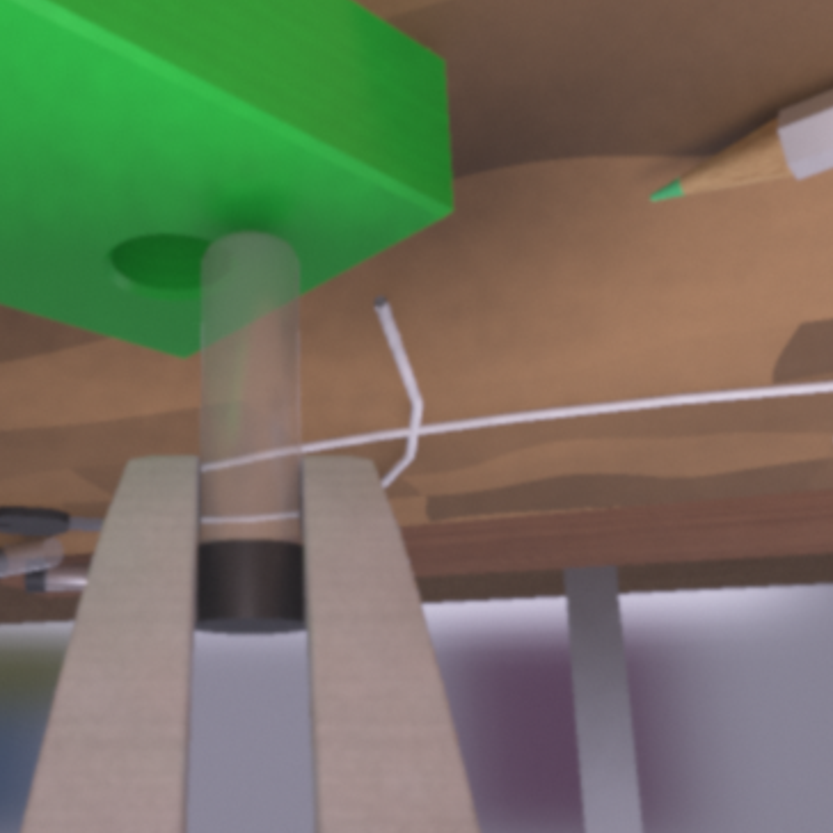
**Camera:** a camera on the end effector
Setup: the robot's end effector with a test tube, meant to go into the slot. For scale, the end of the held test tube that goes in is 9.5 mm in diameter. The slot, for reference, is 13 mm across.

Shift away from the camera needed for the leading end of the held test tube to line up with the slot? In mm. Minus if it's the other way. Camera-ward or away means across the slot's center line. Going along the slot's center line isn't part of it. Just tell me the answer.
7.9
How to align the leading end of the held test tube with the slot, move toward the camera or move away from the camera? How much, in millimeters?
7.9 mm away
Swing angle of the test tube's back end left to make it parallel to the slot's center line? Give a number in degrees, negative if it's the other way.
0.0
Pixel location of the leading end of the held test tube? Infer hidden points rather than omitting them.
[250, 254]
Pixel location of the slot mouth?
[171, 269]
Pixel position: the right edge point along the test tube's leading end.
[293, 255]
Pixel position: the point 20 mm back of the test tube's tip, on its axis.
[250, 445]
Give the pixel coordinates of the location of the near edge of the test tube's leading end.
[252, 232]
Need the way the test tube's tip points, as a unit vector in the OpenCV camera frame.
[0.00, -0.97, 0.26]
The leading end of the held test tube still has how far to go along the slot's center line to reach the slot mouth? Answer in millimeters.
2.5 mm
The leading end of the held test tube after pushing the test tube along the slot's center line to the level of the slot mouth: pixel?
[250, 232]
